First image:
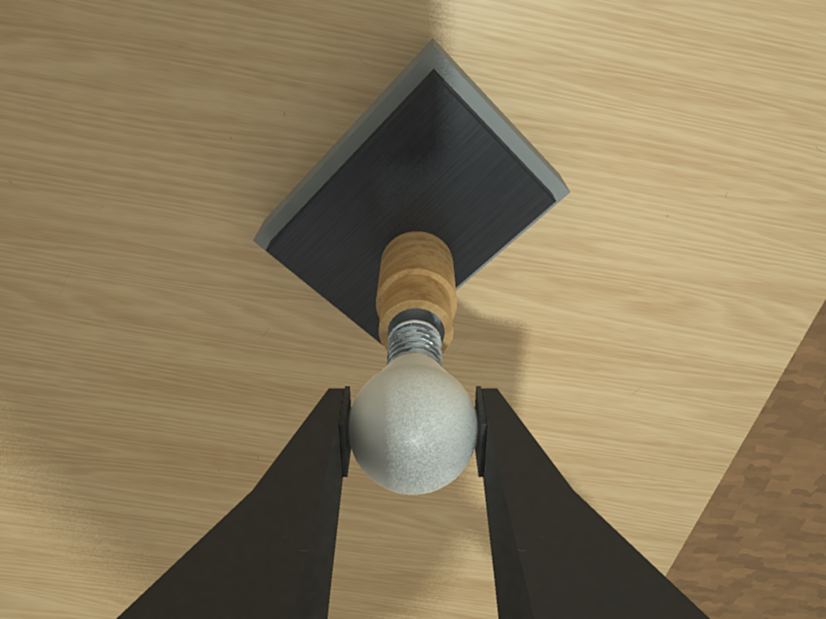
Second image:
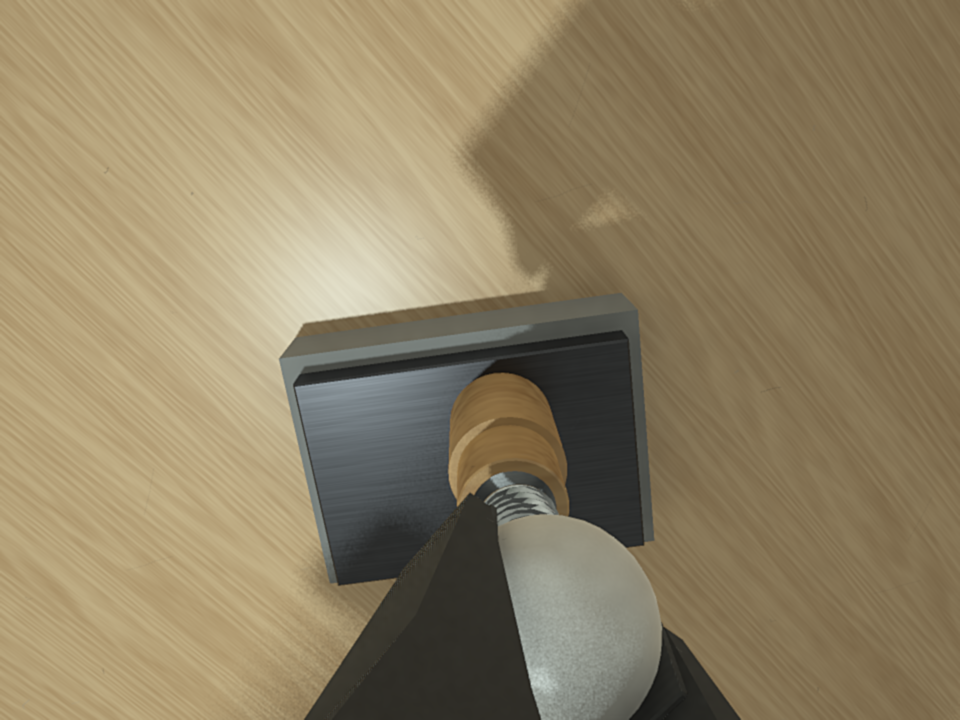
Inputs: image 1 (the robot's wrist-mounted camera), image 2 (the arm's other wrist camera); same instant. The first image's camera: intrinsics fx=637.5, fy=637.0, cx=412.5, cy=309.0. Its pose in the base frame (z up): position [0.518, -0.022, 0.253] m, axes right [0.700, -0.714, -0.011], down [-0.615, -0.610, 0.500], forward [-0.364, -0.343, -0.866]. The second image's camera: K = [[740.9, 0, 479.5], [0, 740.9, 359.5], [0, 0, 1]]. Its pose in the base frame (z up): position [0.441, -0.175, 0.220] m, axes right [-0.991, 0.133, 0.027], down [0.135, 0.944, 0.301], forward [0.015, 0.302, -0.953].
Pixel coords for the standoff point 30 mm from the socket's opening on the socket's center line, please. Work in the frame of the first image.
[415, 390]
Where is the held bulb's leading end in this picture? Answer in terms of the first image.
[414, 340]
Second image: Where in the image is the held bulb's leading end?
[516, 520]
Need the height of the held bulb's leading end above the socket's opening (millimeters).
3.9 mm
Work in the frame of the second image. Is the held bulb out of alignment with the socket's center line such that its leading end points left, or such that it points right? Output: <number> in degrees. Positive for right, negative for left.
-4
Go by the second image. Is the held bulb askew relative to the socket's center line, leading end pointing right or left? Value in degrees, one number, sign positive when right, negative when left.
-4
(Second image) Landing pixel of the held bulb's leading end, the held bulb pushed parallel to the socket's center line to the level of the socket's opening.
[515, 510]
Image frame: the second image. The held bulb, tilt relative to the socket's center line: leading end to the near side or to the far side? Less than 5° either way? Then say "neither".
neither
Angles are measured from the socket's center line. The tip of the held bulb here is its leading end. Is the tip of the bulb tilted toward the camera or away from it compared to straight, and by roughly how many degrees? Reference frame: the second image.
Away from the camera, 4°
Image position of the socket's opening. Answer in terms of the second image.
[513, 510]
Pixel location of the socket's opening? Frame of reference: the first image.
[416, 332]
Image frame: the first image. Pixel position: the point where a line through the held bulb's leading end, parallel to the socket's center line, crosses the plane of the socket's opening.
[414, 333]
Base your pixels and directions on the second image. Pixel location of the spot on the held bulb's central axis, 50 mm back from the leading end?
[564, 677]
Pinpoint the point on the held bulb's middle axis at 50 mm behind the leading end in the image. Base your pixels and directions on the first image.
[412, 463]
